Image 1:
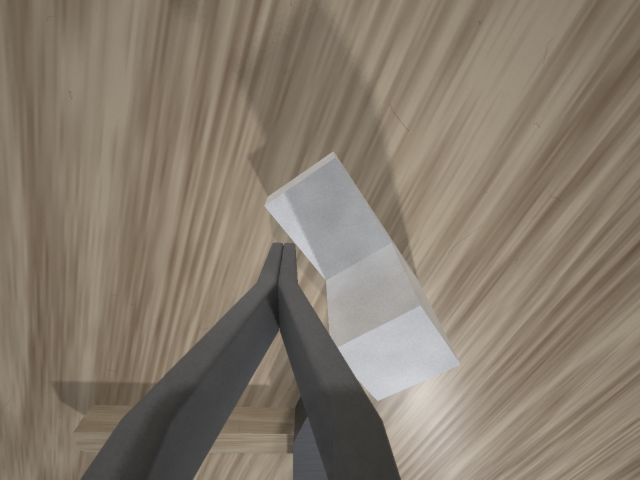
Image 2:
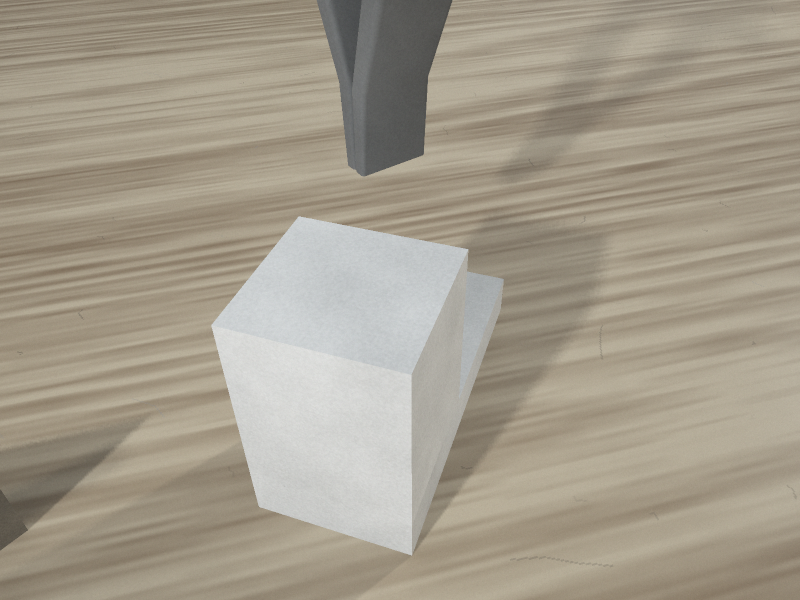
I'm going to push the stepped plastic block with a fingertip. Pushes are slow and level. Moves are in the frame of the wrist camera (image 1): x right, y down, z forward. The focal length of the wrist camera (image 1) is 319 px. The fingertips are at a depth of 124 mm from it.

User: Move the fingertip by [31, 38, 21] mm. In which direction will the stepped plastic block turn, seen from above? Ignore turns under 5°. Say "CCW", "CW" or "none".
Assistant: CCW

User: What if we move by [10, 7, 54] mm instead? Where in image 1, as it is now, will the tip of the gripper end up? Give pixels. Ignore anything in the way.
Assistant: [313, 270]

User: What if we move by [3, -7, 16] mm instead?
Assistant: [296, 248]
